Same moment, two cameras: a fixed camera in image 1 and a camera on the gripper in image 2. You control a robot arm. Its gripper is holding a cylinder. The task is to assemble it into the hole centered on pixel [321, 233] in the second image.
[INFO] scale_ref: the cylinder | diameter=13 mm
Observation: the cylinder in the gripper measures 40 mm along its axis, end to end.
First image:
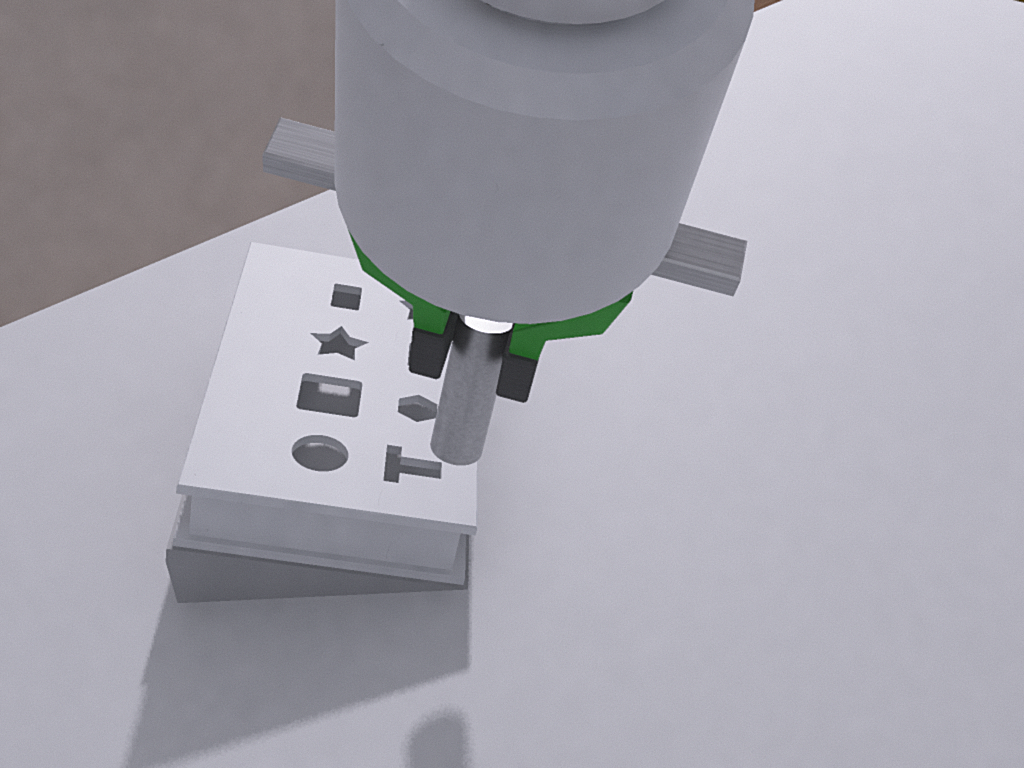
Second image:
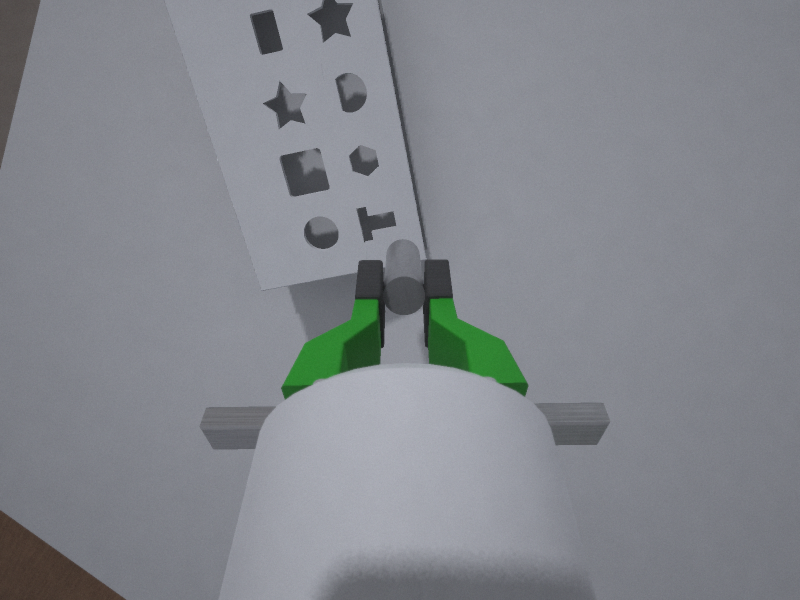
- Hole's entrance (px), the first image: (320, 452)
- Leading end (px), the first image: (456, 447)
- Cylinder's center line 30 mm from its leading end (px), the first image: (478, 350)
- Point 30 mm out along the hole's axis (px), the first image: (334, 358)
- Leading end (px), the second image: (402, 255)
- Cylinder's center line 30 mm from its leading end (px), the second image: (403, 284)
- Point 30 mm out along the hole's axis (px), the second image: (307, 253)
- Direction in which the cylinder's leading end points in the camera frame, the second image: [-0.02, -0.39, 0.92]
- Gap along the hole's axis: 17.0 mm
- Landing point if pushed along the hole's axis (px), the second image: (402, 243)
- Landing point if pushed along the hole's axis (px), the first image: (444, 499)

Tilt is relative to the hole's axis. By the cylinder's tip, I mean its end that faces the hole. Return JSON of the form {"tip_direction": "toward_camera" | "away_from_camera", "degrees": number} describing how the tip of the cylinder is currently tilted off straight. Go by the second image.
{"tip_direction": "toward_camera", "degrees": 2}

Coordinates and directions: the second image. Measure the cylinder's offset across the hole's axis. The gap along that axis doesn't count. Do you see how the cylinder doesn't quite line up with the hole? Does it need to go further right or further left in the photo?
It needs to go further left.

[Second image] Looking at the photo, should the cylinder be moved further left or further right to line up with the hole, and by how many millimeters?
Further left, 33.7 mm

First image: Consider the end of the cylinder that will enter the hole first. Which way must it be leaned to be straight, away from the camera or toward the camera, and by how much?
Toward the camera, 2°
